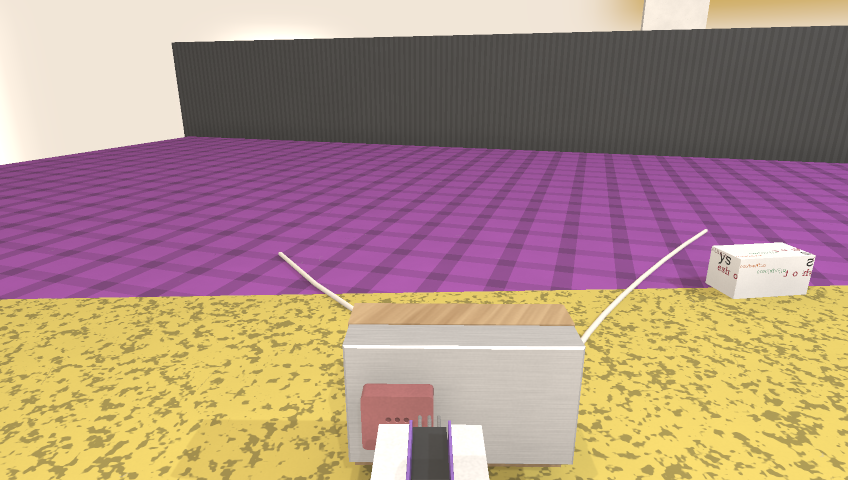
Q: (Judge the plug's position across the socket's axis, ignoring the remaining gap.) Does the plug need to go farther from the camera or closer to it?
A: Farther from the camera, by 6.0 mm.
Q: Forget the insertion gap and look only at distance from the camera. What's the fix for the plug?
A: Move it away from the camera.
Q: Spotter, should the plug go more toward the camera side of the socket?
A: No
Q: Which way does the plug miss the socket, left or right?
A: right
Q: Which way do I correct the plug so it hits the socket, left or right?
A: left
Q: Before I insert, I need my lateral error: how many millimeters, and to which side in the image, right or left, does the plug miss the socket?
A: 8.8 mm, right
